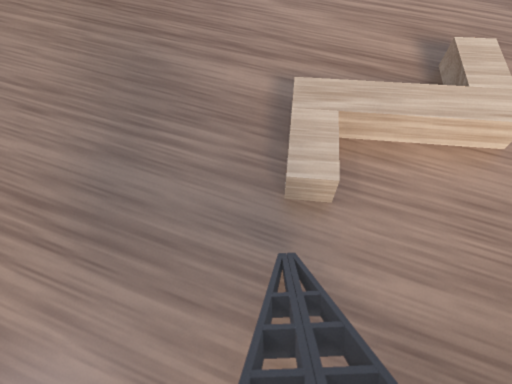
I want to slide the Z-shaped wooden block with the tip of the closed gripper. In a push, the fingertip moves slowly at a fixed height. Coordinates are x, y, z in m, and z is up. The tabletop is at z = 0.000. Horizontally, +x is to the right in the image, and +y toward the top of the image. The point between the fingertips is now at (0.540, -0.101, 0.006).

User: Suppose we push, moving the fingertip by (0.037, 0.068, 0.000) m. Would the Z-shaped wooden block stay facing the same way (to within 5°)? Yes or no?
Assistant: No

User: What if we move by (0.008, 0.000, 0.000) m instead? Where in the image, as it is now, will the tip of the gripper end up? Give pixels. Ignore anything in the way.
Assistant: (307, 258)
